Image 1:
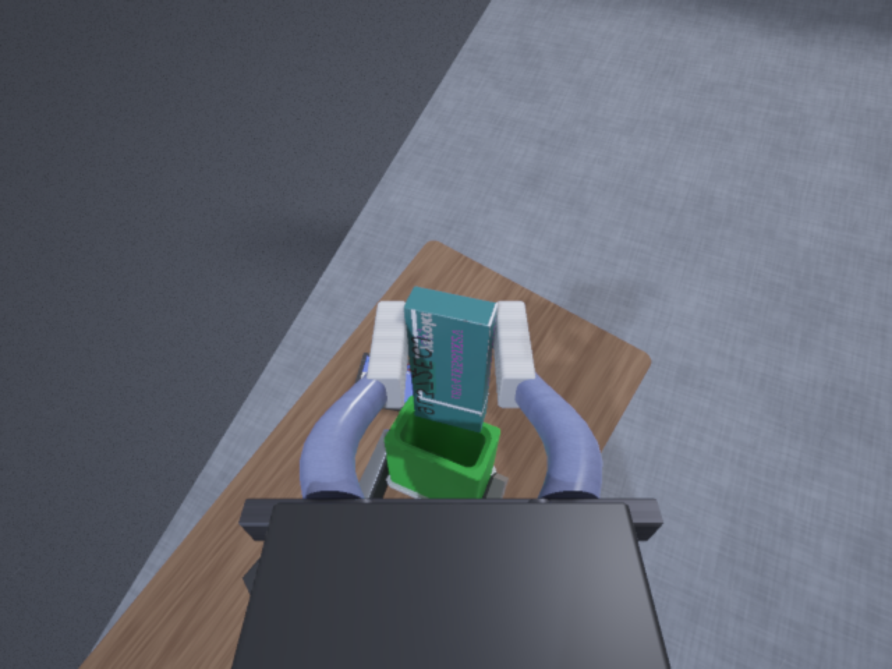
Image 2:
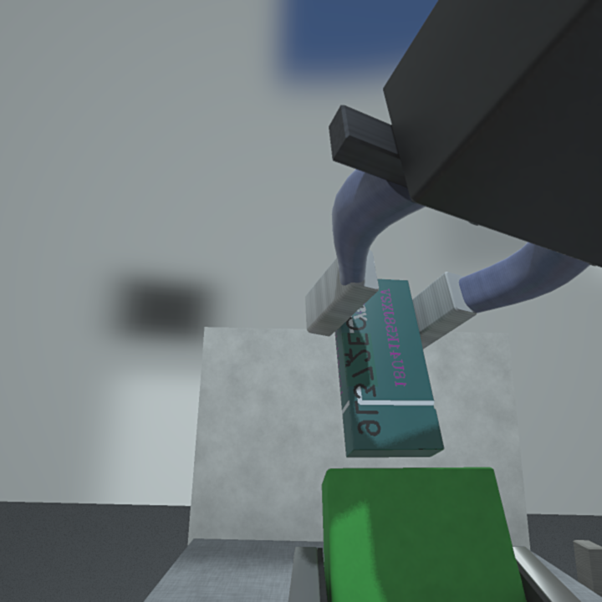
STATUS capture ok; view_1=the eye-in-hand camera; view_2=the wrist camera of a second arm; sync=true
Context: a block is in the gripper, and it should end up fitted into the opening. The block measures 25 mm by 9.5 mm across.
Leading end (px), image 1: [450, 413]
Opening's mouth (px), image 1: [442, 434]
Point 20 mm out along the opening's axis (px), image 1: [443, 404]
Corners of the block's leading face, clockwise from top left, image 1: [422, 395], [486, 411], [480, 433], [414, 415]
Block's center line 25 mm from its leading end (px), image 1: [450, 371]
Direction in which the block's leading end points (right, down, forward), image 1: [0.00, 0.67, 0.75]
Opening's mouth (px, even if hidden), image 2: [400, 476]
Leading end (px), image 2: [394, 453]
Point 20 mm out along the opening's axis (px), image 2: [390, 398]
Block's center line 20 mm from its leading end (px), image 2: [383, 383]
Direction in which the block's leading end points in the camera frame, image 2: [0.04, 0.84, -0.54]
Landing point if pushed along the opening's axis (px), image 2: [397, 480]
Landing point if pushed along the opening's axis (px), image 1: [450, 422]
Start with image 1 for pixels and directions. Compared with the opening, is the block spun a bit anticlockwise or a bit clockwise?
anticlockwise
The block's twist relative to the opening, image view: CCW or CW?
CCW
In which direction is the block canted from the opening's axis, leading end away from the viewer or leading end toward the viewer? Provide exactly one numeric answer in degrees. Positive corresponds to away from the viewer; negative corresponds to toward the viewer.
-1
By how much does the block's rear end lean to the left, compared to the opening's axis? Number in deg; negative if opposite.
1
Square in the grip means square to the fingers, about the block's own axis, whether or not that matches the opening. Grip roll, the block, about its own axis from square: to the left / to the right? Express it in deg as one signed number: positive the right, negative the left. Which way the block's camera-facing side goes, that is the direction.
-17
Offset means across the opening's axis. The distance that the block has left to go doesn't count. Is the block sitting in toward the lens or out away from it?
out
